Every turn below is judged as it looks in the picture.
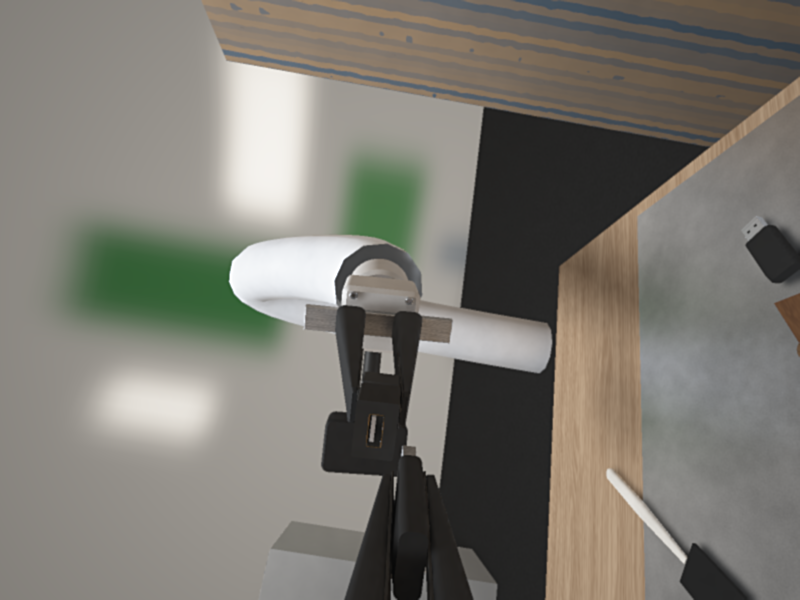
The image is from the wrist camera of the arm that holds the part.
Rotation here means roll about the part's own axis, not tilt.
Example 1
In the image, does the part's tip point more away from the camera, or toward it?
away
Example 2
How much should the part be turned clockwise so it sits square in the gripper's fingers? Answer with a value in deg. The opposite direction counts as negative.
-7
